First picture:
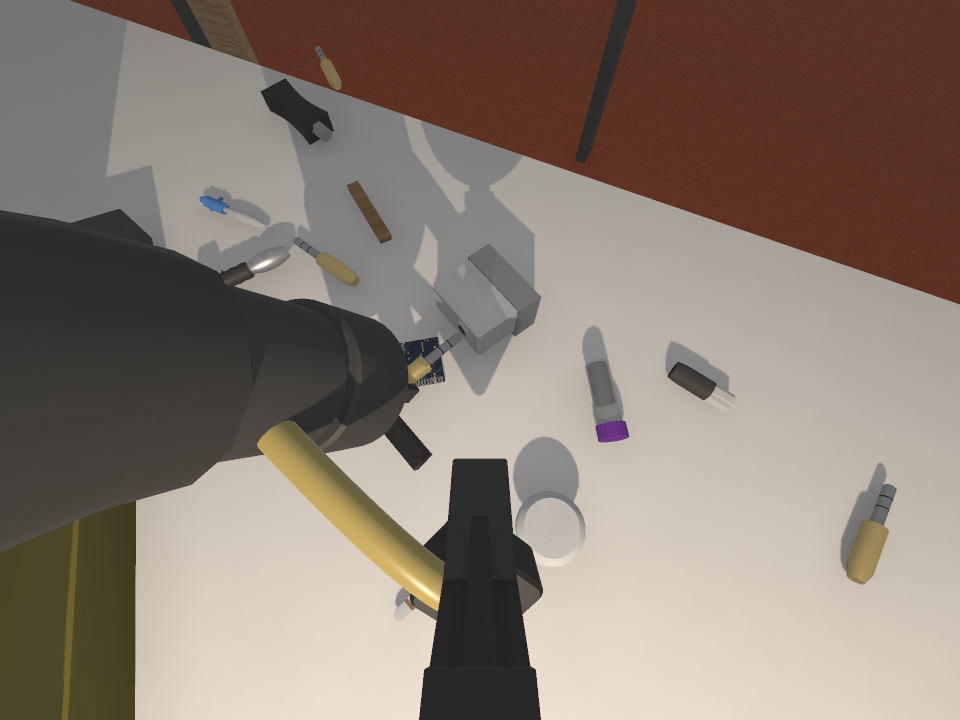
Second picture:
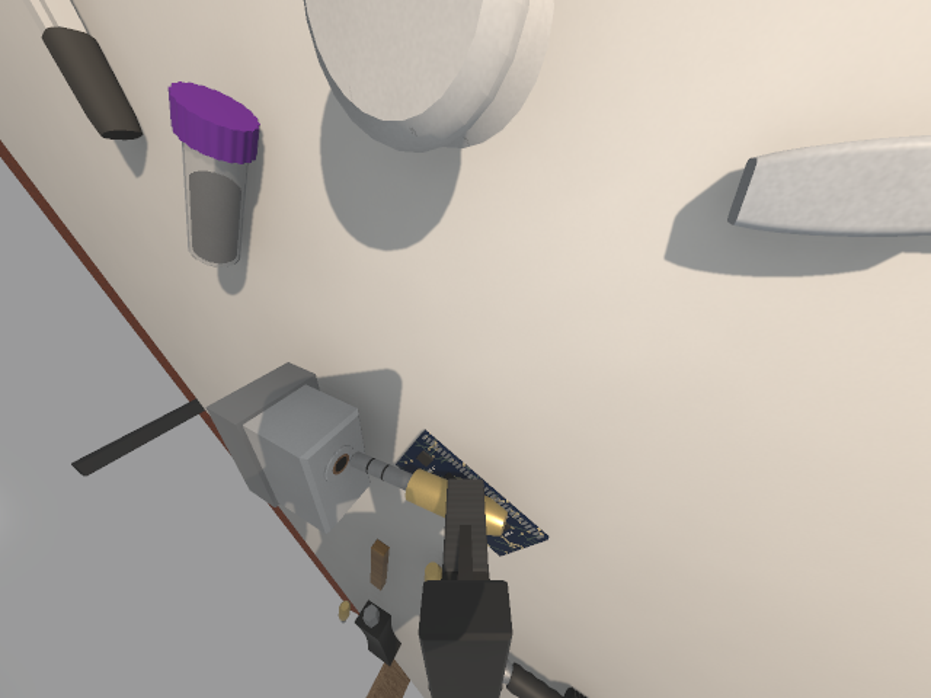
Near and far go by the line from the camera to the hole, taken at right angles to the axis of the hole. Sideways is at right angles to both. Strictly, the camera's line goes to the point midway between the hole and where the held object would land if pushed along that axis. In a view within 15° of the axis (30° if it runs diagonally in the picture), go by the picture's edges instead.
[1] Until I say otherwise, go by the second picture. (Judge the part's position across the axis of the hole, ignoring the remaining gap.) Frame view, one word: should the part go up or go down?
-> down
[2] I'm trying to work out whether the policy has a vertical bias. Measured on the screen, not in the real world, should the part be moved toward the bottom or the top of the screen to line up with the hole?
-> Bottom
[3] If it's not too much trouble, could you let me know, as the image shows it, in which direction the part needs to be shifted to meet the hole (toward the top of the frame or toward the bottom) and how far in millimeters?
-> Toward the bottom of the frame, 4.2 mm
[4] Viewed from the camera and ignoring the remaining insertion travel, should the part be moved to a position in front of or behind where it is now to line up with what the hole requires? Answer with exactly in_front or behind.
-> in_front
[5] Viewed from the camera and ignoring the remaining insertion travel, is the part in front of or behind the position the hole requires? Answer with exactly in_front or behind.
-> behind
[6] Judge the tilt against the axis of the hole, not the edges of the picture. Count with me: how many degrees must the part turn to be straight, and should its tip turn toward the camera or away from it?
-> 2.9 degrees, toward the camera.
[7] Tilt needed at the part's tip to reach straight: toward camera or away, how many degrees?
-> Toward, 2.9°
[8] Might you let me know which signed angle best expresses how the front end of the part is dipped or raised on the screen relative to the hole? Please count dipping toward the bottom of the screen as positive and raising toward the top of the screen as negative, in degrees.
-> +3.5°
